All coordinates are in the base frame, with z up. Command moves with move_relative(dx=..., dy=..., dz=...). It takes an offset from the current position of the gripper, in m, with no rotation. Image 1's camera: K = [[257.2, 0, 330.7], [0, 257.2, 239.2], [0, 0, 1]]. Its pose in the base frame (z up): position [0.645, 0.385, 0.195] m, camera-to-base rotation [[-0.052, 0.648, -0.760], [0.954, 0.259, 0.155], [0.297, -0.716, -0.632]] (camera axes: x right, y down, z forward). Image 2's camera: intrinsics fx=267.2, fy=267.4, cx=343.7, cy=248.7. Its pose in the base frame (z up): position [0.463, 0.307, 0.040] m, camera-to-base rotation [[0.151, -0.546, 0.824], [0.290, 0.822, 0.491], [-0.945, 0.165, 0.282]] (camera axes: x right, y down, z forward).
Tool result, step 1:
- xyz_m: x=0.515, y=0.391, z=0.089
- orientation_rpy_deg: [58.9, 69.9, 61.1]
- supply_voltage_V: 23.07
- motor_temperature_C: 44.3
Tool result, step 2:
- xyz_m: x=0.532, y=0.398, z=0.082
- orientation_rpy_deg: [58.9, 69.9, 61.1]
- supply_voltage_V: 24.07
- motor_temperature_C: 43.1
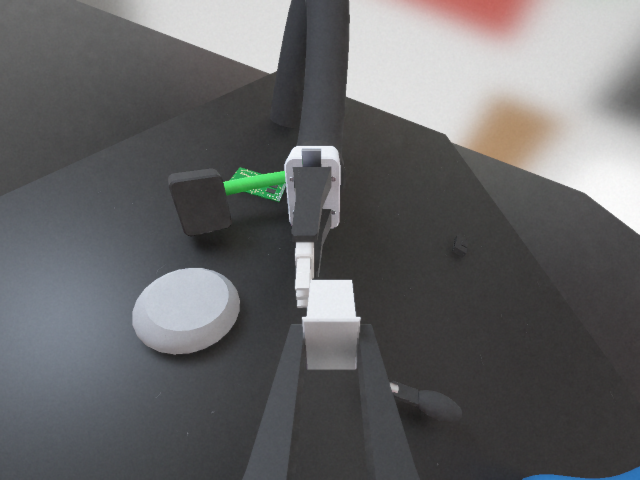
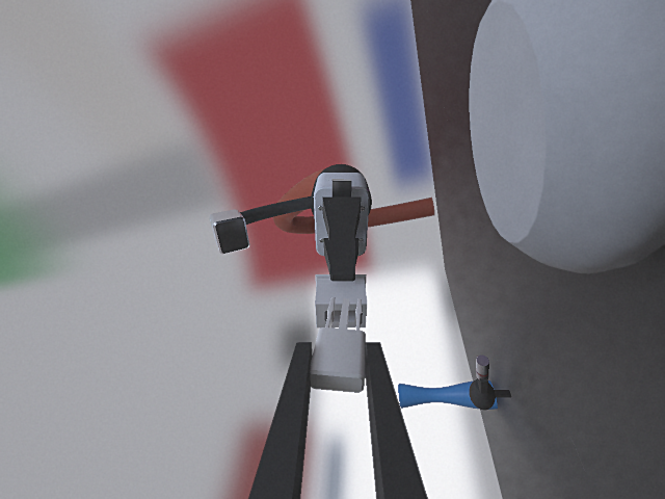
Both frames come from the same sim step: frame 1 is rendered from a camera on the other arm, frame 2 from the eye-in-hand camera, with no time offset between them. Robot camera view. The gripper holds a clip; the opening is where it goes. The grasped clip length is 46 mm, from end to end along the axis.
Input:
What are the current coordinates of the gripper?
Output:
x=0.532, y=0.398, z=0.082
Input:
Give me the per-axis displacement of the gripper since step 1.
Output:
x=0.017, y=0.007, z=-0.007
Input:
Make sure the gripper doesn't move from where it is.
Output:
move_relative(dx=0.000, dy=0.000, dz=0.000)
